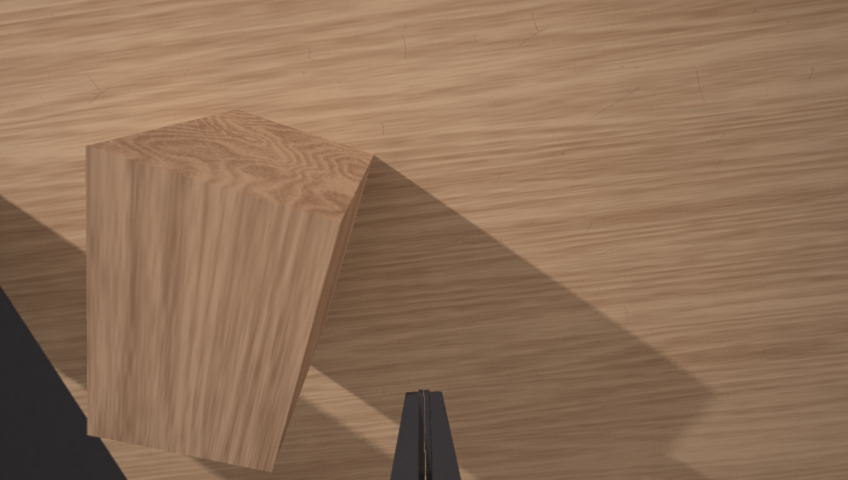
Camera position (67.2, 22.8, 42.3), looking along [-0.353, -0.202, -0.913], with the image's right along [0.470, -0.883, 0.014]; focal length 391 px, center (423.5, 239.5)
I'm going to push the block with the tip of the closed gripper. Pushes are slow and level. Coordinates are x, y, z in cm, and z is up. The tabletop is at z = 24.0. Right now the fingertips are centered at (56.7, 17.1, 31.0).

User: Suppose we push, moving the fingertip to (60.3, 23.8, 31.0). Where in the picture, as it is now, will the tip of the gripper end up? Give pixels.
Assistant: (291, 255)

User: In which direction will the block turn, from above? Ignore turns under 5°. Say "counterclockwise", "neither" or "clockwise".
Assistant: counterclockwise
